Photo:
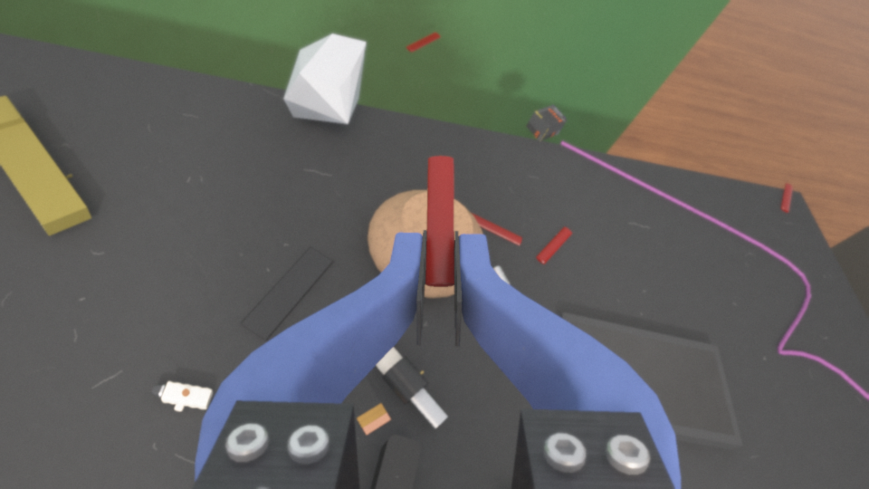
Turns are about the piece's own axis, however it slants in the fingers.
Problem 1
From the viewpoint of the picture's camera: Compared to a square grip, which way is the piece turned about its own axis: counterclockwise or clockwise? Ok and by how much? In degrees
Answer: 0°
